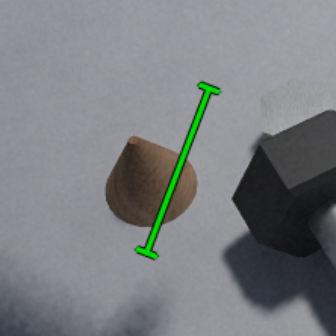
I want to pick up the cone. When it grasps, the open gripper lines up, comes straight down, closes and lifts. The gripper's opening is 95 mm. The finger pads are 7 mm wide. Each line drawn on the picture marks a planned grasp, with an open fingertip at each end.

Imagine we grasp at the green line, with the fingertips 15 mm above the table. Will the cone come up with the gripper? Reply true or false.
false
